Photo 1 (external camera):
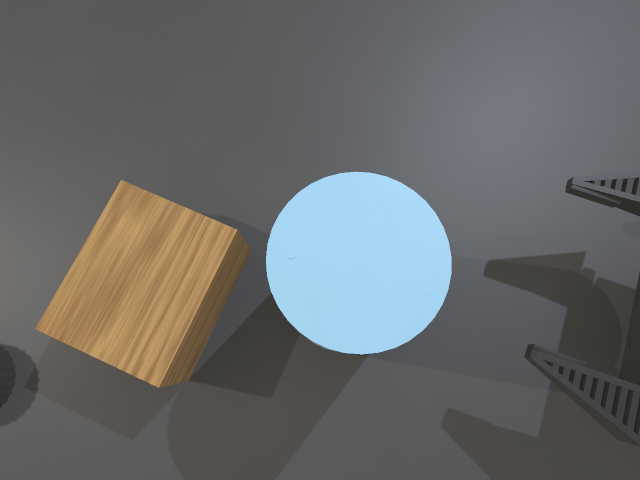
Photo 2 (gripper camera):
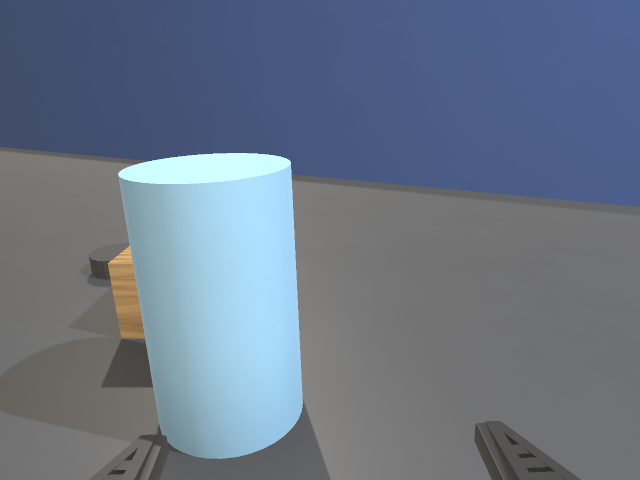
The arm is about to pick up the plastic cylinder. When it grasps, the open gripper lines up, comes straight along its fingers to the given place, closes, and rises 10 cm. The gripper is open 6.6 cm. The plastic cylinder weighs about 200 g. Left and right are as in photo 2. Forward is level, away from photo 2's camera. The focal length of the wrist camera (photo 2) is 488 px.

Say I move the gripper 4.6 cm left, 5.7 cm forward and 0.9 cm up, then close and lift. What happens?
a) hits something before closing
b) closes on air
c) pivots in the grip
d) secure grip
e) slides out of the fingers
e

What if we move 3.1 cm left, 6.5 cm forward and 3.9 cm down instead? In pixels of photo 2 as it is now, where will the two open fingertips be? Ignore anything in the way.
(150, 406) and (329, 398)

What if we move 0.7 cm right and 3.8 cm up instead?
(179, 282) and (525, 269)
